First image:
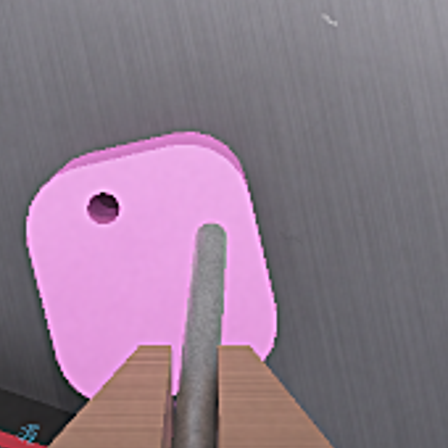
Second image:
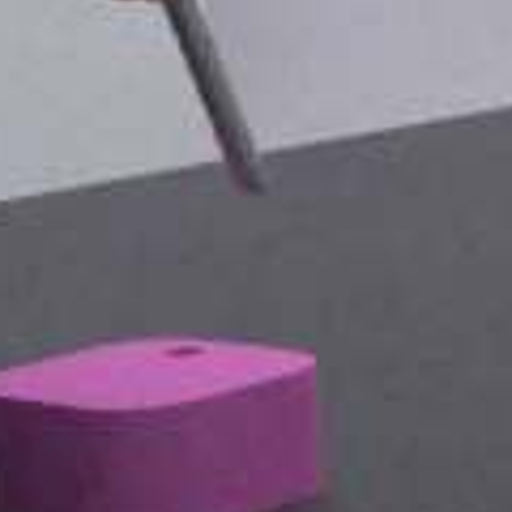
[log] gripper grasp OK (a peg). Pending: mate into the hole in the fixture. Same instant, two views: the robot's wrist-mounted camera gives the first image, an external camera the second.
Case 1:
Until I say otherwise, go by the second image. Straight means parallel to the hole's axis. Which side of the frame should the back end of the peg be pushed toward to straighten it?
Right
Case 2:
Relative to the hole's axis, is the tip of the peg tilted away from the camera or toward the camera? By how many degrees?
Away, 9 degrees
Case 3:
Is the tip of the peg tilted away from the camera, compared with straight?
Yes
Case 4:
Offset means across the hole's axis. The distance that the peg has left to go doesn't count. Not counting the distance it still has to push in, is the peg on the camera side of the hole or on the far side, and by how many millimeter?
On the camera side, 15.4 mm.
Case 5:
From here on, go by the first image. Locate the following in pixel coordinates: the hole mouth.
(103, 208)
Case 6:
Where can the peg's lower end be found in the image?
(211, 230)
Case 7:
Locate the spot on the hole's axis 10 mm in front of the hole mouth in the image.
(96, 220)
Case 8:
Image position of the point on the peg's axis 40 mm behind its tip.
(195, 421)
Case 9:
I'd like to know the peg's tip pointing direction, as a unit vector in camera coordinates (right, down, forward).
[0.05, -0.43, 0.90]
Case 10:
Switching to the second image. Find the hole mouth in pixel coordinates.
(184, 352)
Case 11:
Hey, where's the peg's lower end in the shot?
(257, 194)
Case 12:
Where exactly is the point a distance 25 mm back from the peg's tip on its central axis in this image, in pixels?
(195, 42)
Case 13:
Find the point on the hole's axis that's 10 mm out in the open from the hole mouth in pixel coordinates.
(180, 287)
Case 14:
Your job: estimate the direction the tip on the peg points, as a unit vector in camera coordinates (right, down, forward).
[0.35, 0.89, 0.28]
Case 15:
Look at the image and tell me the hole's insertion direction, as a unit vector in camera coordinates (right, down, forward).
[0.05, 0.99, 0.12]
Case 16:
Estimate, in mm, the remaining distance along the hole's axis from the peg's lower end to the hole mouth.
25.9 mm
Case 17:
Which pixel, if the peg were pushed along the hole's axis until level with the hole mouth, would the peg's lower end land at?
(266, 366)
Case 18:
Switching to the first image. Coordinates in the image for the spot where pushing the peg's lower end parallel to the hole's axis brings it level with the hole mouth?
(211, 198)
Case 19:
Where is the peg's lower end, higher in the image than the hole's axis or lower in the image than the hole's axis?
Higher
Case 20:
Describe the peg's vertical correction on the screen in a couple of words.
Move it down
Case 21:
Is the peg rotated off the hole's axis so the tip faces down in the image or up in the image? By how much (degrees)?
Up, 20 degrees
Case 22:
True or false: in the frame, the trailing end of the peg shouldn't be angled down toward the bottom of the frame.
True
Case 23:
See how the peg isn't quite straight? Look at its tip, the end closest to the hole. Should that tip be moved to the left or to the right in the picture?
Left
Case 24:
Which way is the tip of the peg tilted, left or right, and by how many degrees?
Right, 3 degrees
